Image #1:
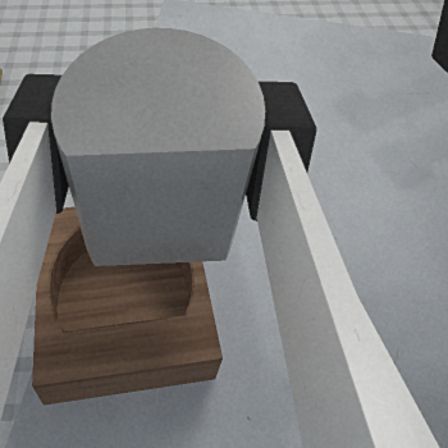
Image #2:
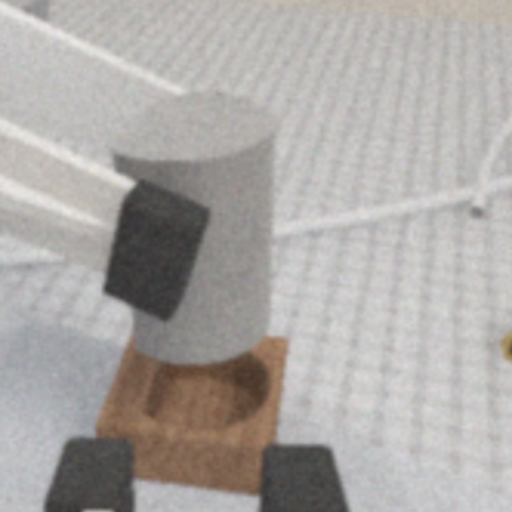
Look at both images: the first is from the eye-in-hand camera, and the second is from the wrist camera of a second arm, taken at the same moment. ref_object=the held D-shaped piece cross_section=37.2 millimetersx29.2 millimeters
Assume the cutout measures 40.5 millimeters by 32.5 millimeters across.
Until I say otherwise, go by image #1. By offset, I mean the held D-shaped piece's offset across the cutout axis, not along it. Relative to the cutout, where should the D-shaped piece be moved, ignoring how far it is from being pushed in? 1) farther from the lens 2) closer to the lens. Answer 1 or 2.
2
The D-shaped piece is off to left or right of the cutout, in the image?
Right
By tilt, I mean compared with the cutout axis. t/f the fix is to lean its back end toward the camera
false
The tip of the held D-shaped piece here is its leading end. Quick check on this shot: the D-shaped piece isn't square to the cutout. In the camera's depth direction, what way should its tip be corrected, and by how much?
Toward the camera, 4°
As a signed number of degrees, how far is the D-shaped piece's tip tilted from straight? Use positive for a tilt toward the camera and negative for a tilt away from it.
-4°
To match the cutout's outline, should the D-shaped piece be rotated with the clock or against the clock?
against
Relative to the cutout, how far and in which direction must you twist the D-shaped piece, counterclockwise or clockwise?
Twist it 5° counterclockwise.
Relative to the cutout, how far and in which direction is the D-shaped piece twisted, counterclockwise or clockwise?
It's twisted 5° clockwise.
